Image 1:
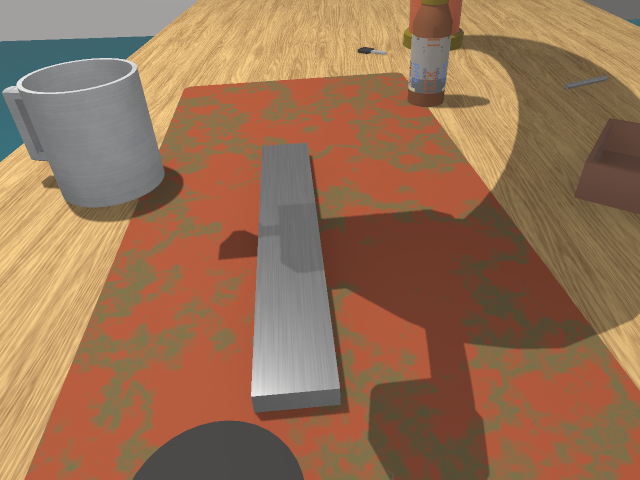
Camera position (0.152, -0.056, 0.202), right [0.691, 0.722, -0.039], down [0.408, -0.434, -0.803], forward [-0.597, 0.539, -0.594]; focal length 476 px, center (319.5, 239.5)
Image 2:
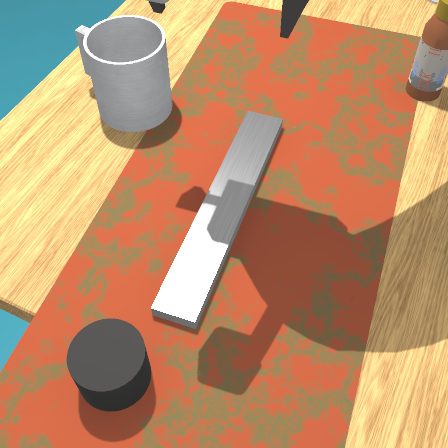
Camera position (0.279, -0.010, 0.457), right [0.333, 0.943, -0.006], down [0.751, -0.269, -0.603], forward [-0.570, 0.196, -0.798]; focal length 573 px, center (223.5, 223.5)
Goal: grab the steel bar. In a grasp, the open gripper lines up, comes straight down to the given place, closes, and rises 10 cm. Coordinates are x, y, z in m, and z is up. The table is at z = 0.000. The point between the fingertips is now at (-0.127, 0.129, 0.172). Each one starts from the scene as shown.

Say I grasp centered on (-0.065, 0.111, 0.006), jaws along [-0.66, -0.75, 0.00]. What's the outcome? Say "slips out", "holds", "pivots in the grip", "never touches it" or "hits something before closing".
holds

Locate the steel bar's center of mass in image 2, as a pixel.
(225, 205)

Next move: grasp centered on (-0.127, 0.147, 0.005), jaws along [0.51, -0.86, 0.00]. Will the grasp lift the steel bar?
No

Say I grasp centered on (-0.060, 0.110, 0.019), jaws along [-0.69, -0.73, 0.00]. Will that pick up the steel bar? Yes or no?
No

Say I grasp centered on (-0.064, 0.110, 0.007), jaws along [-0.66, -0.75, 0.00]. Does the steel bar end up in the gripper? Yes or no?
Yes

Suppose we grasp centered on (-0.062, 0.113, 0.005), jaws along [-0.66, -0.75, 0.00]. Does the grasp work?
Yes

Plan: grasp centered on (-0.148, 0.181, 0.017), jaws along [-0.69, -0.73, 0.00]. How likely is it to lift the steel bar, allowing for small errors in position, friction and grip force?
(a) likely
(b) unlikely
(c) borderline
b

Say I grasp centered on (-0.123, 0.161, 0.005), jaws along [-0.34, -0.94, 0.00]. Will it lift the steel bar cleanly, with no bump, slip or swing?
No

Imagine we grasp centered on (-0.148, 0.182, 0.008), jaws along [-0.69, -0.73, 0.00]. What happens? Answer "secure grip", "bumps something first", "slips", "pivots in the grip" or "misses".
pivots in the grip

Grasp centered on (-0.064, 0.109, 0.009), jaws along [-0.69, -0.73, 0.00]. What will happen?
It's held firmly, and lifts cleanly.
